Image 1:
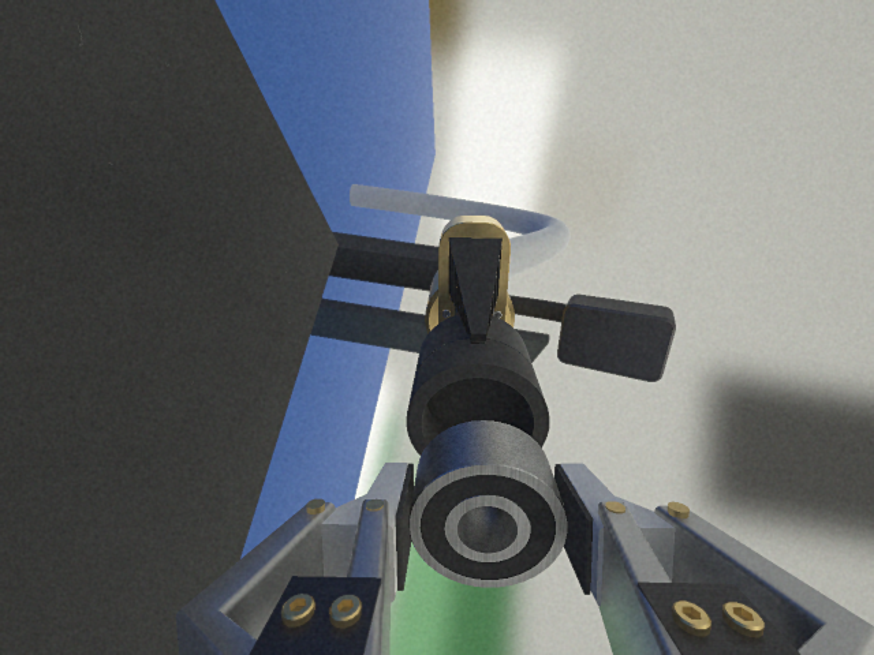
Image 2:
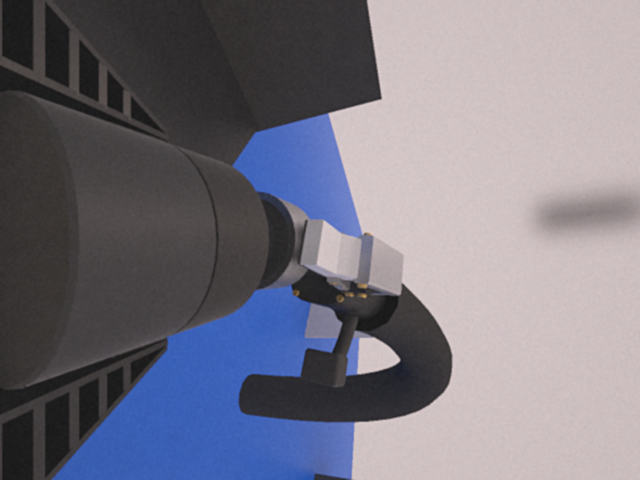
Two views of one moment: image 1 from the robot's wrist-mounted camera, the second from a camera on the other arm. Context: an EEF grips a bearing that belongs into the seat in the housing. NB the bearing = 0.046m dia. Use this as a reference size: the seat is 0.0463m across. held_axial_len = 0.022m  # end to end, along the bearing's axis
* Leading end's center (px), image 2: (251, 240)
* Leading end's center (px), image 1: (483, 478)
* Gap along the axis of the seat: 28.0 mm
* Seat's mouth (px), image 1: (477, 426)
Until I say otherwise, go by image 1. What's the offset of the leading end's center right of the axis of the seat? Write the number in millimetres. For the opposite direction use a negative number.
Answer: 0.8
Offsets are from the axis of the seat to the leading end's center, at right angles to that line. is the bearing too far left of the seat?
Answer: no
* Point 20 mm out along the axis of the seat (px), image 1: (479, 461)
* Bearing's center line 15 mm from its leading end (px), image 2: (269, 243)
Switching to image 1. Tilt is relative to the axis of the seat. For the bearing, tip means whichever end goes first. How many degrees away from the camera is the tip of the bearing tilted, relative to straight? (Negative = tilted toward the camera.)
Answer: 6°
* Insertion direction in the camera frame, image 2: [-0.41, 0.00, -0.91]
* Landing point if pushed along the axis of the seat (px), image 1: (478, 425)
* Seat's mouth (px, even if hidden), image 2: (202, 239)
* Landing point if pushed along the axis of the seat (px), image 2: (204, 240)
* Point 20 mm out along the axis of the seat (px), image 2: (238, 239)
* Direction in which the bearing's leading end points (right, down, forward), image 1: [0.06, -0.31, 0.95]
